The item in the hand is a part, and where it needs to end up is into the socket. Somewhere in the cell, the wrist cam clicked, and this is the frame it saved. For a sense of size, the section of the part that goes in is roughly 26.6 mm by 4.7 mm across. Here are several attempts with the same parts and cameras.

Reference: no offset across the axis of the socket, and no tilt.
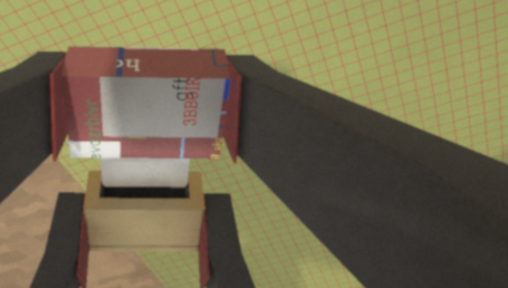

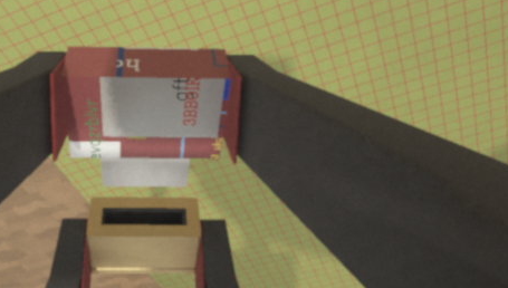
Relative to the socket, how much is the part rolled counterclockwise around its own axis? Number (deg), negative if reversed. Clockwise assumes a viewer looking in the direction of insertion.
0

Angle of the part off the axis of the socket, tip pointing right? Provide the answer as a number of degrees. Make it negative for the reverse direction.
0

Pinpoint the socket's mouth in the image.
(144, 216)

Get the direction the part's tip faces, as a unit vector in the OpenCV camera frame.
[-0.03, 0.79, 0.61]

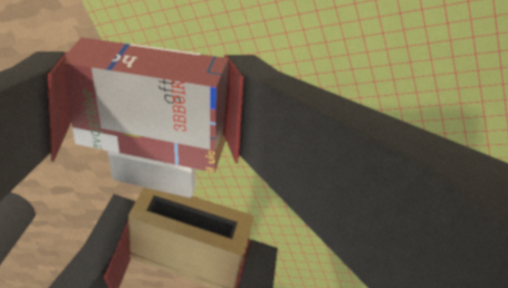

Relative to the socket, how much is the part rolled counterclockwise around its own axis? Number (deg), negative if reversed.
+2

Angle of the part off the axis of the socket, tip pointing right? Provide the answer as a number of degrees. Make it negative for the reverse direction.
+5

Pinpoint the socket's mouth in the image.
(191, 216)

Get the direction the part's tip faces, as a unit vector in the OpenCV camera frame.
[0.05, 0.81, 0.58]

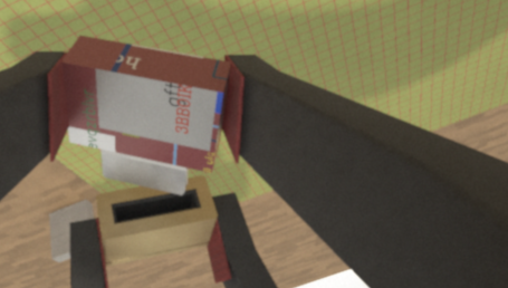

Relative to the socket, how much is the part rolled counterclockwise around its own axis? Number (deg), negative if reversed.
-28

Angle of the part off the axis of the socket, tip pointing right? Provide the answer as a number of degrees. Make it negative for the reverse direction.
+2

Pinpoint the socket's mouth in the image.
(156, 205)

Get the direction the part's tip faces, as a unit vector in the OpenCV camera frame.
[-0.03, 0.79, 0.61]

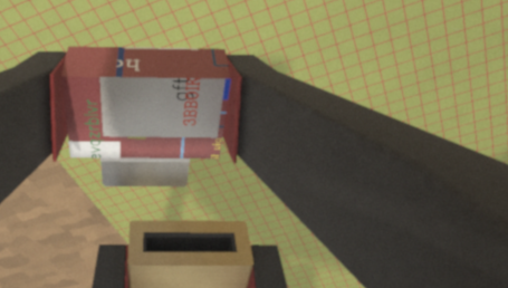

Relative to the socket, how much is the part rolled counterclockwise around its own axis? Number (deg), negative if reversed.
0

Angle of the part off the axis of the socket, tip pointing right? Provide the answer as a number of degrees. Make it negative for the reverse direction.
0

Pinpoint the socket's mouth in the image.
(189, 242)

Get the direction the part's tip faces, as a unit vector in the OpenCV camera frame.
[-0.03, 0.79, 0.61]

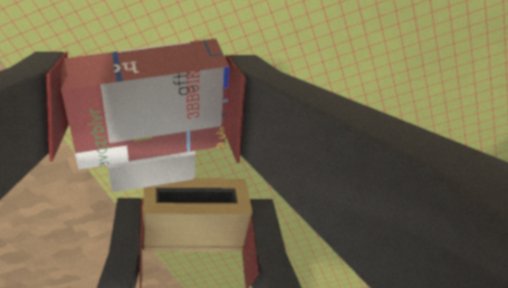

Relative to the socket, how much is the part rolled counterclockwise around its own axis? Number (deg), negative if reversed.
+9

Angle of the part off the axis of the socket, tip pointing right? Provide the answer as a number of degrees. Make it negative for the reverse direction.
+4

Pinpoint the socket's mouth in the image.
(196, 195)

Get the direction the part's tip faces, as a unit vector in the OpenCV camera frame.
[0.04, 0.78, 0.62]
